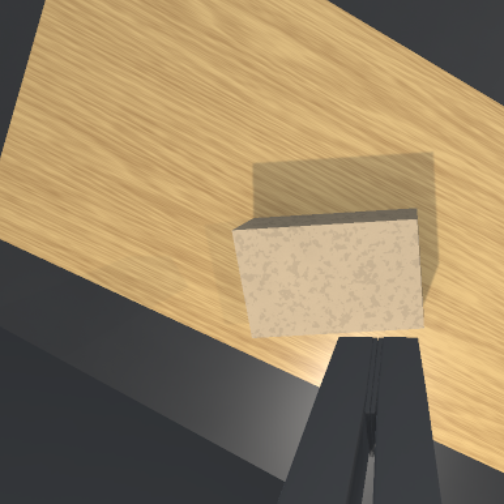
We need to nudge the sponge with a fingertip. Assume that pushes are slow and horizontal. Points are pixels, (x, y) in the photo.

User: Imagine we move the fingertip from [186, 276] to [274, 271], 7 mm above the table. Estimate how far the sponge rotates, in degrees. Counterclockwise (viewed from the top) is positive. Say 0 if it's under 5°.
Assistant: 0

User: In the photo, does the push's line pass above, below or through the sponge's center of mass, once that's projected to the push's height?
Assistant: Through it

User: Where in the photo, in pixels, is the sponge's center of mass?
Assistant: [336, 271]

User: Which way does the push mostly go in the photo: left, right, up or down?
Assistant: right
